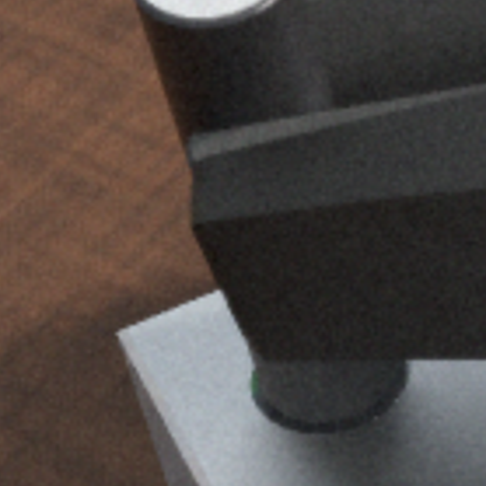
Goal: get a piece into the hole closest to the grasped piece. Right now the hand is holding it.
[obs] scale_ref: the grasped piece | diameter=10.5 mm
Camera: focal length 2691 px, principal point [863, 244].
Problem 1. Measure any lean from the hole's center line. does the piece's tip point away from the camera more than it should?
yes
